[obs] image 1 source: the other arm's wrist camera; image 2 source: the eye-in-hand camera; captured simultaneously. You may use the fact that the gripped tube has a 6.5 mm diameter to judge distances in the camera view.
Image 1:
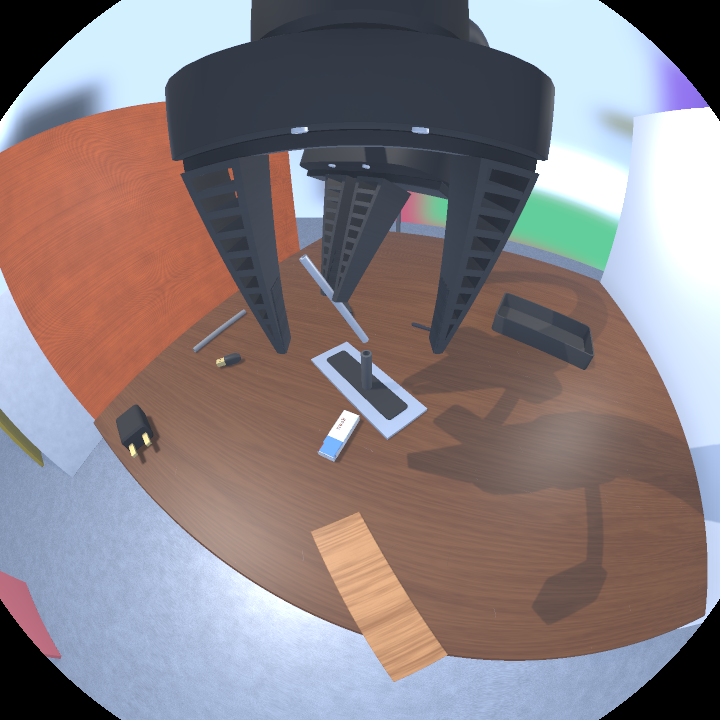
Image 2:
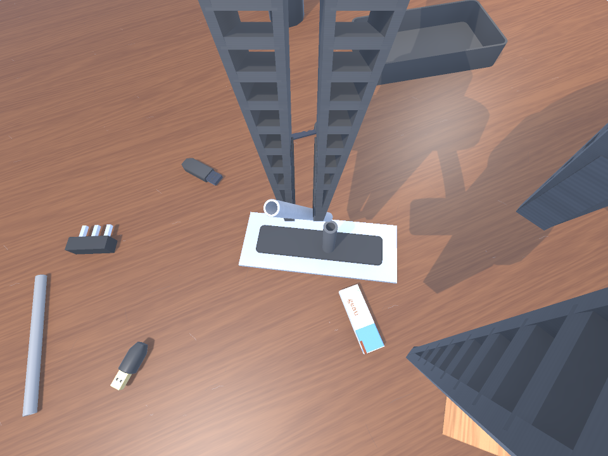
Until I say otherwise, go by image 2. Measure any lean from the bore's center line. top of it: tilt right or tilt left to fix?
right

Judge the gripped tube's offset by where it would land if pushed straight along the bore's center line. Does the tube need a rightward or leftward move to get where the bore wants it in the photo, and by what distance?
Rightward, 2 mm

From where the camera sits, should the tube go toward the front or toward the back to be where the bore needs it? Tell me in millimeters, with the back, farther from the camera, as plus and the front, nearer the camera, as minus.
-1 mm

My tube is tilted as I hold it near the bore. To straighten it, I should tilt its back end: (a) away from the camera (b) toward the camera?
a

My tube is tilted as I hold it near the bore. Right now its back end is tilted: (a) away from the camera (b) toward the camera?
b

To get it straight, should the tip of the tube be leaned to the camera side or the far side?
Lean it 25° to the camera side.
